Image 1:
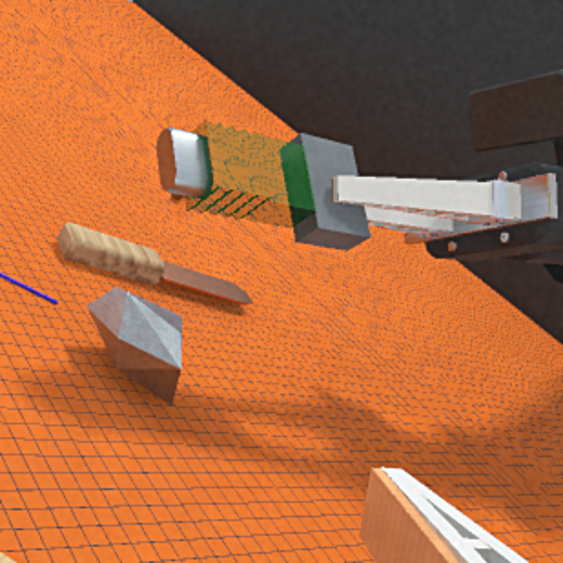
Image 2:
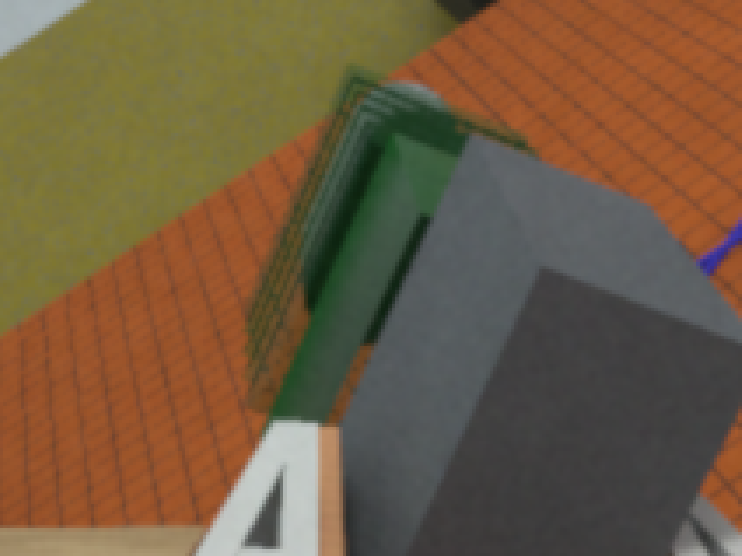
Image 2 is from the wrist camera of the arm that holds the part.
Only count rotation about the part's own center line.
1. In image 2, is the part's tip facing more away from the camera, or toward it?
away
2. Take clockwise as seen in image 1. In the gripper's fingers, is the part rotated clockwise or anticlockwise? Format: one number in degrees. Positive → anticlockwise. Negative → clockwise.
17
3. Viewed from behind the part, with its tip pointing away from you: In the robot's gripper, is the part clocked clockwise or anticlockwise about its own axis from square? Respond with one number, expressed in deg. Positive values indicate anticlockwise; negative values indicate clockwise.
-17
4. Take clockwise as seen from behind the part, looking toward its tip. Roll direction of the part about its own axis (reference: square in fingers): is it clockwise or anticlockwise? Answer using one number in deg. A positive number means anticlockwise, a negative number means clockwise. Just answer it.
-17
